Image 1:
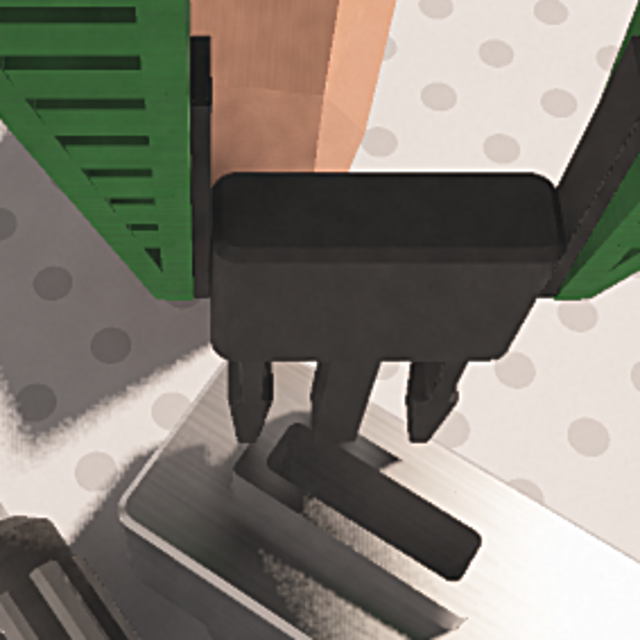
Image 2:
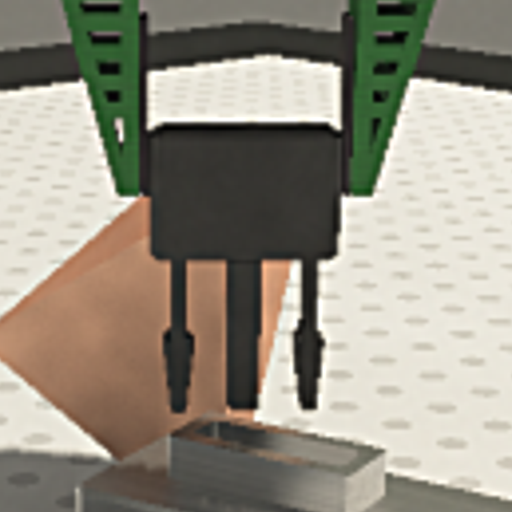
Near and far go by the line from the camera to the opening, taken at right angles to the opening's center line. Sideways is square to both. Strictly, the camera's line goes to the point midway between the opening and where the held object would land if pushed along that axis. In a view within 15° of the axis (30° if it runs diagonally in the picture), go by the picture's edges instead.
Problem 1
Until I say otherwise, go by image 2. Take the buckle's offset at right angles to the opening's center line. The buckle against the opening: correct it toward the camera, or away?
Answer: toward the camera
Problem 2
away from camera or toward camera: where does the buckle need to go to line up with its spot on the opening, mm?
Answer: toward camera, 9 mm
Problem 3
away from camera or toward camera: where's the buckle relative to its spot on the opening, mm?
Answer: away from camera, 9 mm
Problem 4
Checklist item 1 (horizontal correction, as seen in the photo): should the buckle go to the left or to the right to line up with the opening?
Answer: Right
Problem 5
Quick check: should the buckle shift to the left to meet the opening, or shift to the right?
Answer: It should shift to the right.
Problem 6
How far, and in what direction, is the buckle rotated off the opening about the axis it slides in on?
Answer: 34 degrees counterclockwise
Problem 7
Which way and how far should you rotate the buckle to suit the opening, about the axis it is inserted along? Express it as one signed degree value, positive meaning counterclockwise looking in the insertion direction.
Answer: -34°
